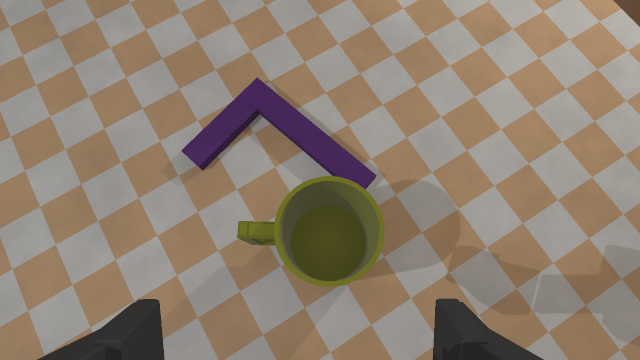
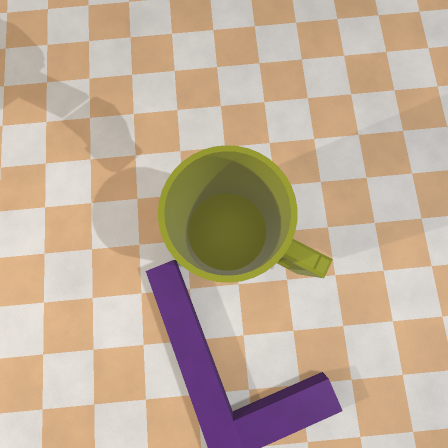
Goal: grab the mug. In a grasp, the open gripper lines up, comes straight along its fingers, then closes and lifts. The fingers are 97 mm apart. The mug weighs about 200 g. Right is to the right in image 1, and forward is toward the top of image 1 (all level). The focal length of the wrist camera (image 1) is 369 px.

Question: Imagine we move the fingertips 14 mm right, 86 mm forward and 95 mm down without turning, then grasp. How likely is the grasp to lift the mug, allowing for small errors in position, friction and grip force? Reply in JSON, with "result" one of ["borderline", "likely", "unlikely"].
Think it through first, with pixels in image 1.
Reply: Open fingertips: (258, 174) and (404, 173)
Their height above the table: 100 mm
Way in: clear.
Between the pads: nothing. They close 6 mm short of it.
Answer: {"result": "unlikely"}

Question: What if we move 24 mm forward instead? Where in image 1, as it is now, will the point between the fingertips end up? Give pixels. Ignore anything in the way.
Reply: (298, 264)

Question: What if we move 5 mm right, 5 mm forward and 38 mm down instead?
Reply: (314, 309)

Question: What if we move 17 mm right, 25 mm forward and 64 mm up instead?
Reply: (356, 246)

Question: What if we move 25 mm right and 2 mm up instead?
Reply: (368, 333)

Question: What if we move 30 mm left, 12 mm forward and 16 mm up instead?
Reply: (202, 298)

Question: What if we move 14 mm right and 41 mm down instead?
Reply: (334, 320)

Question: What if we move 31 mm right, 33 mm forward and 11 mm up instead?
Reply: (384, 235)

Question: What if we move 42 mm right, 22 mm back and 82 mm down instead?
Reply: (382, 354)
